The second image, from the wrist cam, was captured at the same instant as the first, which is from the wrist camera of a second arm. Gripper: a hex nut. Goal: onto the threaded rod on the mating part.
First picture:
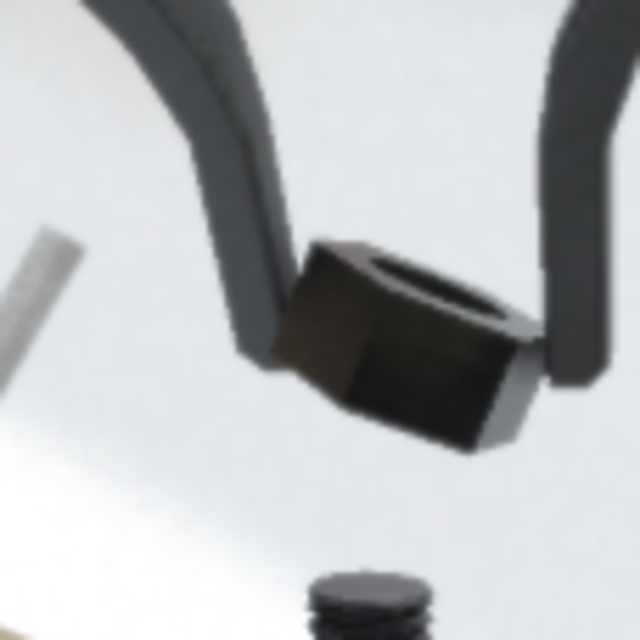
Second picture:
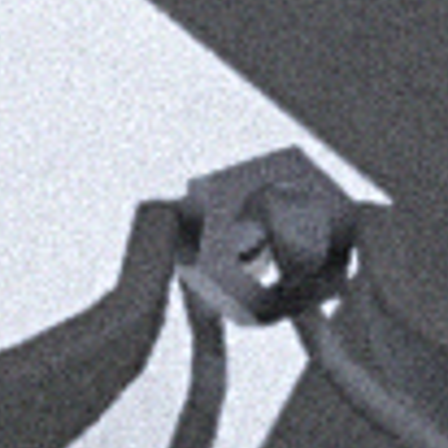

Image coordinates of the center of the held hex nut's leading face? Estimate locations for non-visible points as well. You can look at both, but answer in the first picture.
(394, 402)
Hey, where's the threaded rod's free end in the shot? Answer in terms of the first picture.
(370, 585)
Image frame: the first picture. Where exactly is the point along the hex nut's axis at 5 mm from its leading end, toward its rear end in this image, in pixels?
(420, 335)
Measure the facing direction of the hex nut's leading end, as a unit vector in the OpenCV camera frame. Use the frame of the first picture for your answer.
[-0.38, 0.87, 0.31]
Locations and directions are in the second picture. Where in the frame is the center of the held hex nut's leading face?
(250, 238)
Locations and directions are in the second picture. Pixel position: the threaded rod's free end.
(230, 214)
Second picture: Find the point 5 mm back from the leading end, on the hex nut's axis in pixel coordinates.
(268, 236)
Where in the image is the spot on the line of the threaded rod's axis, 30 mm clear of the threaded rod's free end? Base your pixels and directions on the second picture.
(223, 186)
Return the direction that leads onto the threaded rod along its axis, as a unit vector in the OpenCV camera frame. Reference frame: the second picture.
[-0.10, 0.18, 0.98]
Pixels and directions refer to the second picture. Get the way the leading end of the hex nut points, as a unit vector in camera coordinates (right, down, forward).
[-0.45, 0.15, 0.88]
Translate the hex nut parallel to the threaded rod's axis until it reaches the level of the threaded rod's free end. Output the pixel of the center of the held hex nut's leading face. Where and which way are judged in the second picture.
(250, 246)
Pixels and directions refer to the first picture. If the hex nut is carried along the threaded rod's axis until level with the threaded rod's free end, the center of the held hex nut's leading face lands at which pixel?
(390, 600)
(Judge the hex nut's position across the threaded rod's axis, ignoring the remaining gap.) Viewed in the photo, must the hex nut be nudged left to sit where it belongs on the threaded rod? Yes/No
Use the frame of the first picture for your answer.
Yes
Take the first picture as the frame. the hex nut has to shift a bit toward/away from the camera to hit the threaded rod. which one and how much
away, 4.2 mm
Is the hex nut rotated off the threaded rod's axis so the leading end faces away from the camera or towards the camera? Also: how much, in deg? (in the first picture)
6° away
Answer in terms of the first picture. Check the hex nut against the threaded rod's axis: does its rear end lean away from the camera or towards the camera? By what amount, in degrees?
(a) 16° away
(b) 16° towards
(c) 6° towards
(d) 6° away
c
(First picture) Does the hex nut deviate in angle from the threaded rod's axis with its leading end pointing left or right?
left
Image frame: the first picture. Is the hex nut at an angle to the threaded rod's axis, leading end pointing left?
yes
